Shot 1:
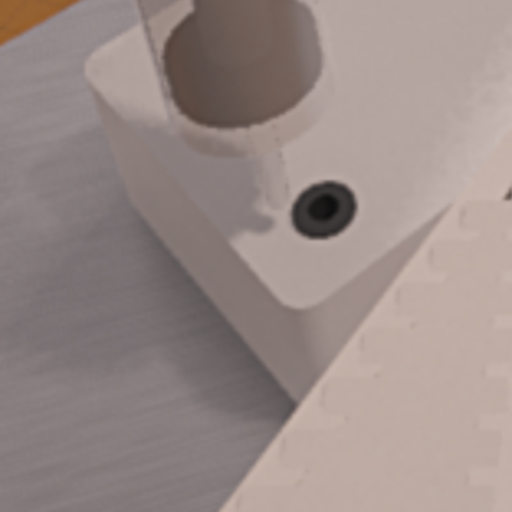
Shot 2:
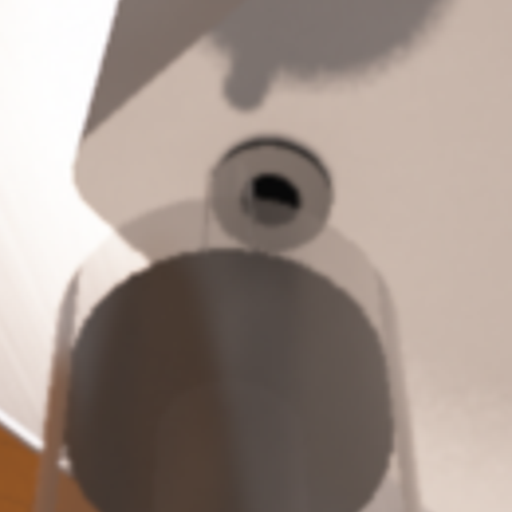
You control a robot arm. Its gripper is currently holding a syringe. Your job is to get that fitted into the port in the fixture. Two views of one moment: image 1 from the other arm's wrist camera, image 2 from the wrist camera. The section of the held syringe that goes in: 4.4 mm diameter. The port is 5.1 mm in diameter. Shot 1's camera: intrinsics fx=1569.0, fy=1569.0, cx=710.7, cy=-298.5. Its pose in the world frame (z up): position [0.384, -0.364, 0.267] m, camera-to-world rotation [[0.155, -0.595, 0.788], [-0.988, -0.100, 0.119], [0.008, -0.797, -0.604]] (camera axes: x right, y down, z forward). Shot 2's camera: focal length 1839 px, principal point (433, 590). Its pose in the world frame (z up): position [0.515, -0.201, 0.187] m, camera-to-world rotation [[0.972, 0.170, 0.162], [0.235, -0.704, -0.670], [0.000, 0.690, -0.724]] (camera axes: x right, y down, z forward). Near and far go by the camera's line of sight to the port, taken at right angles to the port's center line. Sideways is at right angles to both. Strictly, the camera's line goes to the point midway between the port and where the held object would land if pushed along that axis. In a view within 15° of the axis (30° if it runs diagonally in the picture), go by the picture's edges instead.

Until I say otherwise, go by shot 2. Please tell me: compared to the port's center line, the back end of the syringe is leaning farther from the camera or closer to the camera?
Closer

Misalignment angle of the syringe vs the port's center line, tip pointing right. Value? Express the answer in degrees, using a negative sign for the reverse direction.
-5

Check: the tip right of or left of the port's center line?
Left

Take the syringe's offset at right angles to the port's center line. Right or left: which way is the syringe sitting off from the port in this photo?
left

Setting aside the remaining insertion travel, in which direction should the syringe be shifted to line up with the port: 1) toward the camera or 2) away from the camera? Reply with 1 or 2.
2
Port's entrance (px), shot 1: (323, 207)
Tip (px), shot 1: (279, 201)
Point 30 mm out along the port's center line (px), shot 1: (294, 83)
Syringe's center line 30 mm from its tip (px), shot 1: (244, 59)
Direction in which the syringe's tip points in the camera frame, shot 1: [0.02, 0.84, 0.54]
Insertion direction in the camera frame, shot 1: [-0.01, 0.80, 0.60]
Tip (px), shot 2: (228, 179)
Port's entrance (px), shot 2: (270, 200)
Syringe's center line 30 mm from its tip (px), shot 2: (230, 408)
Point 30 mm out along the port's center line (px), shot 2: (243, 426)
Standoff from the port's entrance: 5.9 mm
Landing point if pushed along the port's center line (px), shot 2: (234, 140)
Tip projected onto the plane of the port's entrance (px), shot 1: (285, 224)

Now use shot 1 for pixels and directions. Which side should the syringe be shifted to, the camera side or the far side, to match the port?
The far side, 0.7 mm.

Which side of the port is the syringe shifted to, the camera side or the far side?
The camera side, 0.7 mm.
